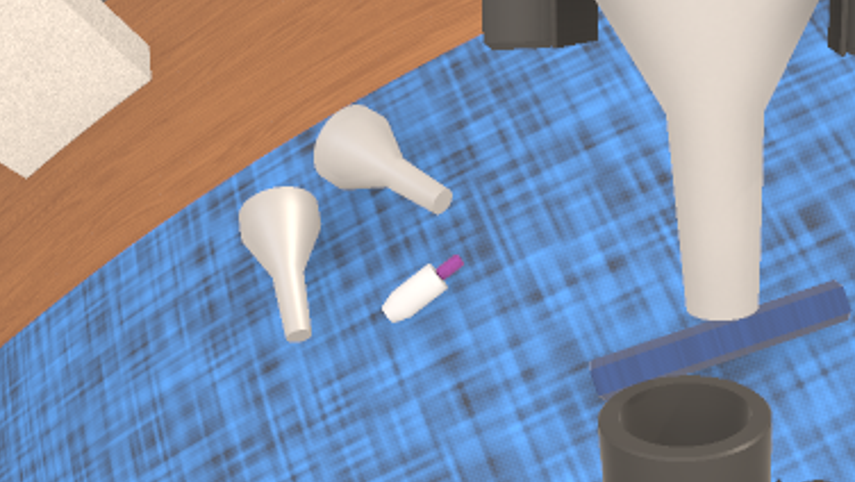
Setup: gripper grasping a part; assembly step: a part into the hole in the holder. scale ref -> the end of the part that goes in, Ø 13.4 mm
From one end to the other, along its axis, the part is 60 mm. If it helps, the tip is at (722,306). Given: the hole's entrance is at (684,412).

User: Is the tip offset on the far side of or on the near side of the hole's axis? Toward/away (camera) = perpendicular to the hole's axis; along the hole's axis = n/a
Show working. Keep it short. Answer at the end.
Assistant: Tip at (722,306), hole at (684,412)
Gap along the axis ≈ 13.4 mm
Pushed straight in, it lands at (722,387)
Its miss has a component of 24.2 px to the far side
Scale that way ≈ 3.09 px/mm
Offset = 24.2 / 3.09 = 7.8 mm
Final answer: far side
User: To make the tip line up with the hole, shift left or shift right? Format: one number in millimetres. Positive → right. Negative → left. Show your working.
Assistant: Tip at (722,306), hole at (684,412)
Gap along the axis ≈ 13.4 mm
Pushed straight in, it lands at (722,387)
Its miss has a component of 38.5 px right
Scale that way ≈ 6.63 px/mm
Offset = 38.5 / 6.63 = 5.8 mm
Final answer: -5.8
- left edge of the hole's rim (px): (618,413)
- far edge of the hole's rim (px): (685,382)
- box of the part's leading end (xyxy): [686, 294, 758, 320]
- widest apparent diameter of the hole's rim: 132 px
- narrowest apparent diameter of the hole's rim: 63 px
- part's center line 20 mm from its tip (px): (717,174)
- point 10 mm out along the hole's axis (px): (682,350)
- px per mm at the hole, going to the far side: 3.3
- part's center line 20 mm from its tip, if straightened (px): (720,173)
